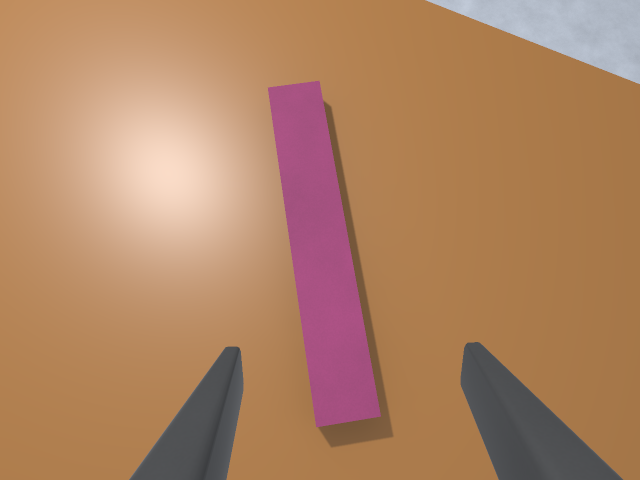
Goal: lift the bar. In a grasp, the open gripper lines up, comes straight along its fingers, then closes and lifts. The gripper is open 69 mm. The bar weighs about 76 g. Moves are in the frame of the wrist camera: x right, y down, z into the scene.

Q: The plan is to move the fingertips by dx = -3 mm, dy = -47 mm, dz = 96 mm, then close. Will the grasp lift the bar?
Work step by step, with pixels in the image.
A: Open fingertips: (266, 226) and (399, 223)
Their height above the table: 13 mm
Way in: clear.
The fingers overlap it by 11 mm from their tips.
Width at the pads: 31 mm
Once gripped, the pads press on it about 5° from head-on.
Weight: about 76 g
Center of mass: (318, 238)
The pads can hold that.
Answer: Yes
